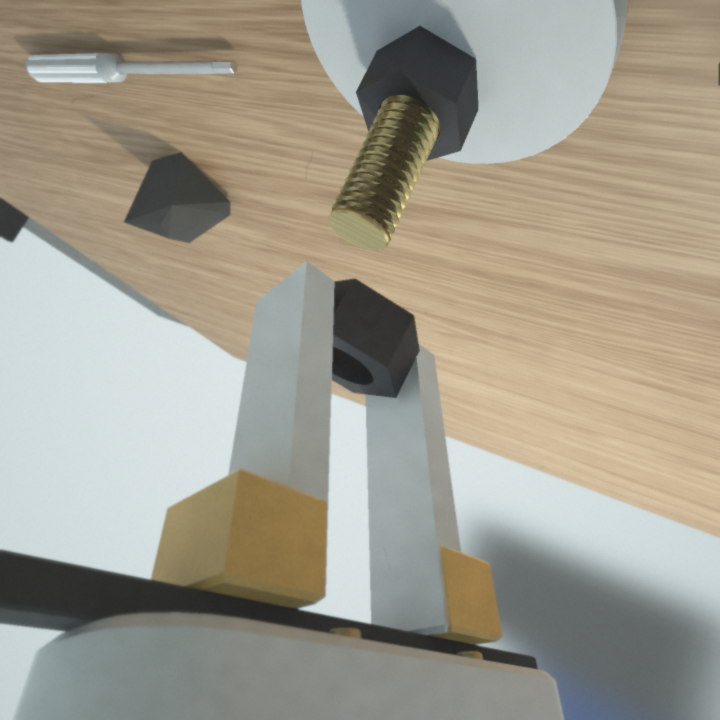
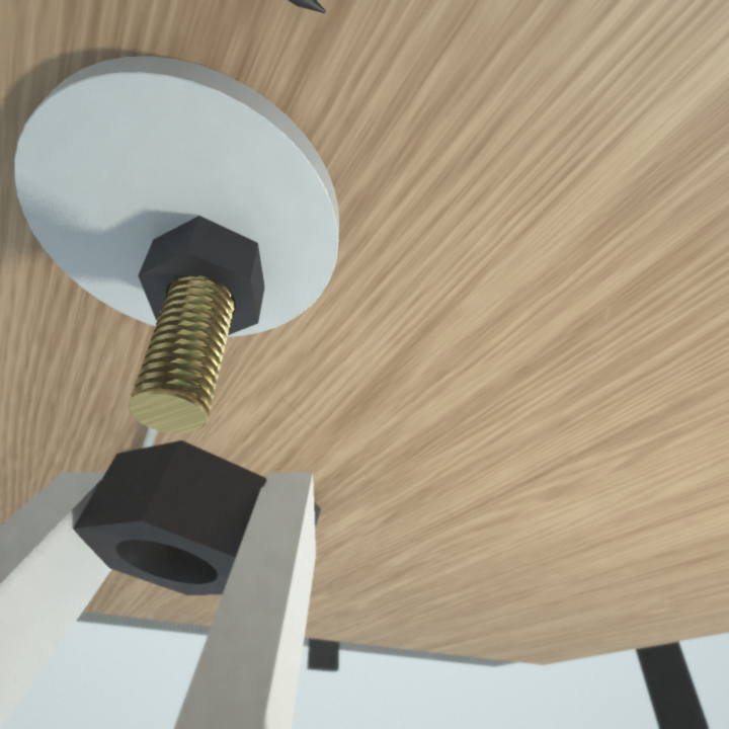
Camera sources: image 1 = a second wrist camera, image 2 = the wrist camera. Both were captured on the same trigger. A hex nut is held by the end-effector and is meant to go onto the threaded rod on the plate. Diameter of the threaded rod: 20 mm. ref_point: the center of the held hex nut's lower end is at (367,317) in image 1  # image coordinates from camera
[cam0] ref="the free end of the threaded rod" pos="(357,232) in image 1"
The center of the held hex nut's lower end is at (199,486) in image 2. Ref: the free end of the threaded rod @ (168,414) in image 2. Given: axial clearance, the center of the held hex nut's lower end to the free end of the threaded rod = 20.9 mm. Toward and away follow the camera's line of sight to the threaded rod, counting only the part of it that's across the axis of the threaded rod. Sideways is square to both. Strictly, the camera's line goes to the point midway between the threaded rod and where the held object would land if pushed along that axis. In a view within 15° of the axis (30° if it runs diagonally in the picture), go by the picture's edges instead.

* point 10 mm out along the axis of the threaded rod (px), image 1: (343,261)
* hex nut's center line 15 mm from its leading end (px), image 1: (343,358)
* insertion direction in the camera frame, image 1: [0.39, -0.89, 0.22]
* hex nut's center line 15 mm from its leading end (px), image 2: (171,553)
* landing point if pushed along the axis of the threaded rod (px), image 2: (217,407)
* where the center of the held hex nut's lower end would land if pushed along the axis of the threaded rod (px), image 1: (394,256)
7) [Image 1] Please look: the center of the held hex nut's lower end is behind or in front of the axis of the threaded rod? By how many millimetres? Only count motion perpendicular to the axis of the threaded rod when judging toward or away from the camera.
behind, 4.2 mm
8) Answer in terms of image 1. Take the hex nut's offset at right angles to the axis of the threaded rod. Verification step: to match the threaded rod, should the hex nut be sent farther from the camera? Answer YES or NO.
NO
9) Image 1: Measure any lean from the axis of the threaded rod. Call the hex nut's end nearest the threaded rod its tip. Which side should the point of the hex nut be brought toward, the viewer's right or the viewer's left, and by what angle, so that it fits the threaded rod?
The viewer's left, 5°
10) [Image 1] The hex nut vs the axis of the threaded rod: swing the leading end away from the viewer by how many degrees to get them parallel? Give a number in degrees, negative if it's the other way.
-9
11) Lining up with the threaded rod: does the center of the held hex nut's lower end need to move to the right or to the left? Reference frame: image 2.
left
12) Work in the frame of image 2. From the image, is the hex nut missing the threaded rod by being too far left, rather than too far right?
No
